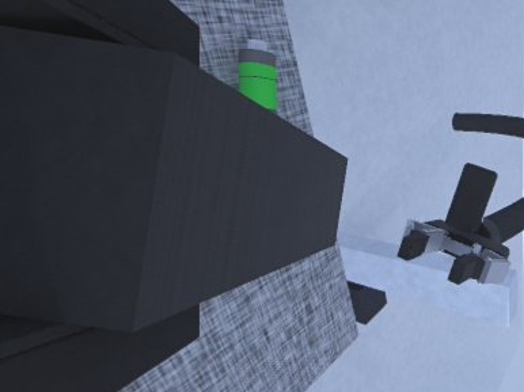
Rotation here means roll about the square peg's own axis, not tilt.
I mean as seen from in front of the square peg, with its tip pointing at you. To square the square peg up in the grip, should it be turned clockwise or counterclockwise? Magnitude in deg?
9 degrees clockwise
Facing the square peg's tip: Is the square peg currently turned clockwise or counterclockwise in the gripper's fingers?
Counterclockwise
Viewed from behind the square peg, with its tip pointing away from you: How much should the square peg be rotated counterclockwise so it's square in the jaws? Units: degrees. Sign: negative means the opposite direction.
9
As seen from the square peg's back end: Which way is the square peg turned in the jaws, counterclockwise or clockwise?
Clockwise
